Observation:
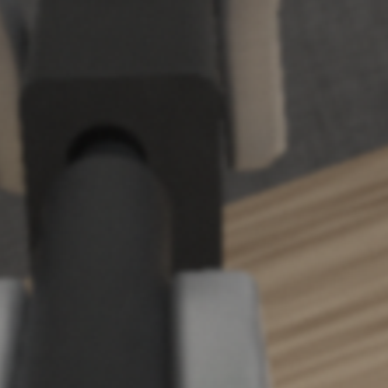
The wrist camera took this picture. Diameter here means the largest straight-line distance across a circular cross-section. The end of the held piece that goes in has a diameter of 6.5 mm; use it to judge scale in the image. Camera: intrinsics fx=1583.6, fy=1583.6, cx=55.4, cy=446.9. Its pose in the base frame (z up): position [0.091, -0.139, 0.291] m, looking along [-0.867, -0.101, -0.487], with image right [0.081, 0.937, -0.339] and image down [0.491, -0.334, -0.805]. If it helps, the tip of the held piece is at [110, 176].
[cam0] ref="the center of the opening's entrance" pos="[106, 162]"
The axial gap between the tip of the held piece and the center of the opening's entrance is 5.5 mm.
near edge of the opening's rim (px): [108, 123]
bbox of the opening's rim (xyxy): [65, 123, 146, 200]
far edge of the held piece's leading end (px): [108, 210]
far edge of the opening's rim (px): [103, 200]
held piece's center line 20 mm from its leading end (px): [101, 278]
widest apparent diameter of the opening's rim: 81 px
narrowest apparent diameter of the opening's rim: 76 px
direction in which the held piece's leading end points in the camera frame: [0.06, -0.53, 0.84]
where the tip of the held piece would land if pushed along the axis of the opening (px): [111, 151]
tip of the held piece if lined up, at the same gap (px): [104, 187]

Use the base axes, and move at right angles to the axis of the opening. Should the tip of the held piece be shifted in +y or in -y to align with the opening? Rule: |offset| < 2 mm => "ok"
ok

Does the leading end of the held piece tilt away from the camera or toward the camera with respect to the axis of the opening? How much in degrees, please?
0°

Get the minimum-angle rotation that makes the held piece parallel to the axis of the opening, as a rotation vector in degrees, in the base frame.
[0, 1, 0]

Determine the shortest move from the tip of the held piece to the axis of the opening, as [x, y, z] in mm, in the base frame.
[-0.1, -0.8, -0.8]

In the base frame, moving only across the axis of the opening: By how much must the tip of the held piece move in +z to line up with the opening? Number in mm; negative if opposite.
-0.8

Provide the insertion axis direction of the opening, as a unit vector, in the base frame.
[-0.99, 0.14, 0.01]

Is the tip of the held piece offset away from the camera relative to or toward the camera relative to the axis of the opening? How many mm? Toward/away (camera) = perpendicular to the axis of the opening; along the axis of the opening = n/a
1.1 mm toward

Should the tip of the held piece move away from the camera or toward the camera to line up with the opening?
away
